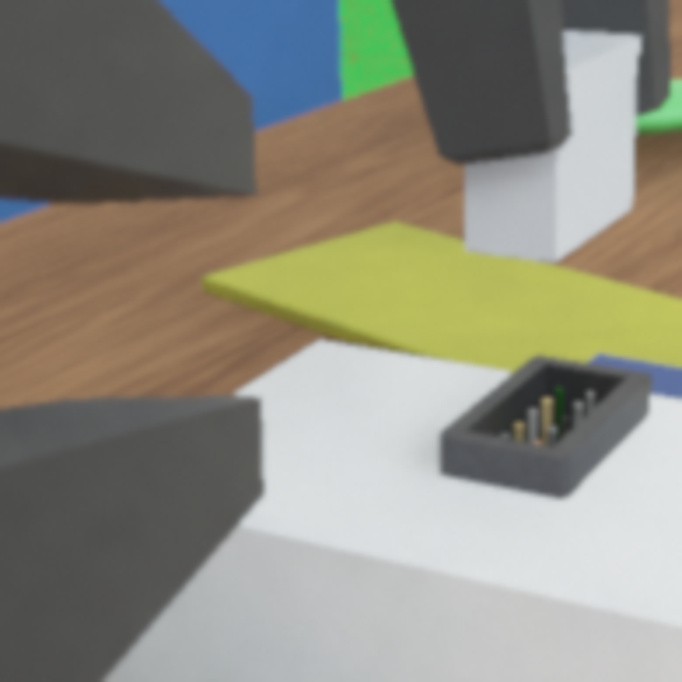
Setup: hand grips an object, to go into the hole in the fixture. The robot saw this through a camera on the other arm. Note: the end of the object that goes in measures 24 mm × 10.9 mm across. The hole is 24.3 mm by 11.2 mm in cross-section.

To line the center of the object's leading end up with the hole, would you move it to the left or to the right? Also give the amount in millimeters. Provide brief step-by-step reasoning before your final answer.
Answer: Leading end at x=551, y=230, hole at x=549, y=402
Gap along the axis ≈ 21.8 mm
Pushed straight in, it lands at x=549, y=403
Its miss has a component of 0.5 px to the right
Scale that way ≈ 8.35 px/mm
Offset = 0.5 / 8.35 = 0.1 mm
=> left, 0.1 mm
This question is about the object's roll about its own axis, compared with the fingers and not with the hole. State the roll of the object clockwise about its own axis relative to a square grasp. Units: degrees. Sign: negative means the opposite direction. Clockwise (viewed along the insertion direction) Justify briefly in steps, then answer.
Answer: Across its leading end, its midline runs from x=508, y=224 to x=595, y=235
Square in the fingers, that would run from x=508, y=224 to x=595, y=235
So it's rolled about 0°
=> 0
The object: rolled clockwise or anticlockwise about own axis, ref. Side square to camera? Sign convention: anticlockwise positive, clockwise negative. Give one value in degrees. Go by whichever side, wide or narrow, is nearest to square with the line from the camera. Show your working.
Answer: Across its leading end, its midline runs from x=508, y=224 to x=595, y=235
Square to the camera, that would run from x=504, y=229 to x=598, y=230
So it's rolled about 22° clockwise
=> -22
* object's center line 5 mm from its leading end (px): x=552, y=188
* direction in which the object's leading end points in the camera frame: [0.02, 0.95, 0.32]
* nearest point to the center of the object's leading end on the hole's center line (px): x=550, y=229
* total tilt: 0°
